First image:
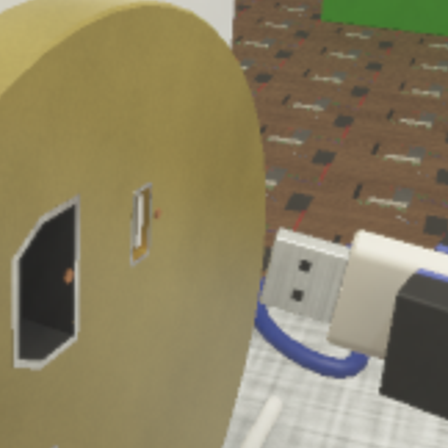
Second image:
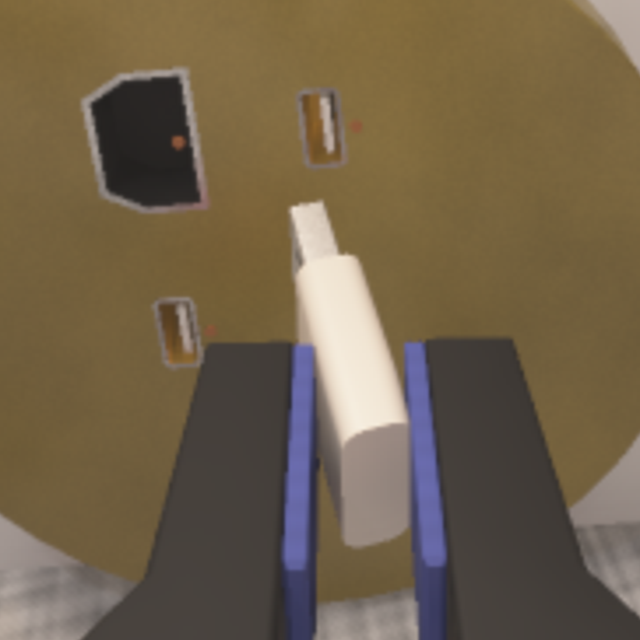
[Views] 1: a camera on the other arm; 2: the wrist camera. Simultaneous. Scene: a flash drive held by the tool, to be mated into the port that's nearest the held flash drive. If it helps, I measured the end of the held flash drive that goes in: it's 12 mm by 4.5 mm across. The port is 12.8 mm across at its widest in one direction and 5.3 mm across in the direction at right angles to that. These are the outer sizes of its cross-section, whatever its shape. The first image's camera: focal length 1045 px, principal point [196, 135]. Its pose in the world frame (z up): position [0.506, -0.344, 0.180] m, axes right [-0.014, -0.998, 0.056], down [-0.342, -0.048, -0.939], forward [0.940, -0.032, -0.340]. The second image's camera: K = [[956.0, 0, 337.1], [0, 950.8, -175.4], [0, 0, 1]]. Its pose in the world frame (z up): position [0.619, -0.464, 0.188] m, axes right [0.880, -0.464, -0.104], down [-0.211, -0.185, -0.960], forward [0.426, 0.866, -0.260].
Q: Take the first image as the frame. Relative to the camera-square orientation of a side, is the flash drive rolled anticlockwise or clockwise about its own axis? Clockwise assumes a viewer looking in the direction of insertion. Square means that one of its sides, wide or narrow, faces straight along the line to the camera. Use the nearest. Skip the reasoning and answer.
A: anticlockwise
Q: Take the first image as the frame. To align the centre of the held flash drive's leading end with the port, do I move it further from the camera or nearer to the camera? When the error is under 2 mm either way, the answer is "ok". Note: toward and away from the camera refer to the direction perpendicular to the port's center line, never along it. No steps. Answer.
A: ok
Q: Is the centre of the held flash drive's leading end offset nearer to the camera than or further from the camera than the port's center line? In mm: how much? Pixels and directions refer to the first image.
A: nearer, 1.2 mm
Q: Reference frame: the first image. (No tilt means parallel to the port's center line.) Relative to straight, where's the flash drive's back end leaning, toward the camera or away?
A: It's leaning away from the camera.
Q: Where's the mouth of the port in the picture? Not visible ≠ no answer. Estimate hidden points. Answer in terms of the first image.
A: [141, 224]
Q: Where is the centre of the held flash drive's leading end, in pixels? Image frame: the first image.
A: [269, 265]
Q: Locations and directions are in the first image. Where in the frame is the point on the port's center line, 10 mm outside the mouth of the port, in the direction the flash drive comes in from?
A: [192, 238]
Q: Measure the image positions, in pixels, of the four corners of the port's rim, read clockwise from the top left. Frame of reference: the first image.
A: [135, 195], [150, 185], [147, 251], [132, 263]
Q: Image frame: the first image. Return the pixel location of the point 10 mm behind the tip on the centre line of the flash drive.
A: [329, 282]
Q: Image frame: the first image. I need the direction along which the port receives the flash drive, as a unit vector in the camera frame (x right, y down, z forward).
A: [-0.89, -0.20, 0.41]
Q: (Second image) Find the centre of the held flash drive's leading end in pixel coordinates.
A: [307, 237]
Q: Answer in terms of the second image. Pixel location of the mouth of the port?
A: [321, 128]
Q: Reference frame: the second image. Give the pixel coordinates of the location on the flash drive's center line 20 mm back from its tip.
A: [344, 369]
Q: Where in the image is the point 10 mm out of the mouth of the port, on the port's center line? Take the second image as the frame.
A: [320, 167]
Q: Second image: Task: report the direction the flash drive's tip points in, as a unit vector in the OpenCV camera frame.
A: [-0.24, -0.36, 0.90]
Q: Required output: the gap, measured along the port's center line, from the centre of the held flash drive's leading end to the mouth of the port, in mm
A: 24.8 mm
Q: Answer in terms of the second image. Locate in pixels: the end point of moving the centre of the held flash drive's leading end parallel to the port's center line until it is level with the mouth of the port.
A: [312, 131]
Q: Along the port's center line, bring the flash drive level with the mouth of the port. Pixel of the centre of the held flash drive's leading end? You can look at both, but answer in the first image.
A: [137, 228]
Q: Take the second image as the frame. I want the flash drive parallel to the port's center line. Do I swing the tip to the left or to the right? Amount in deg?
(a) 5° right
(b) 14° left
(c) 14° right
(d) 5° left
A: c
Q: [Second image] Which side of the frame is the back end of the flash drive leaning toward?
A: Right
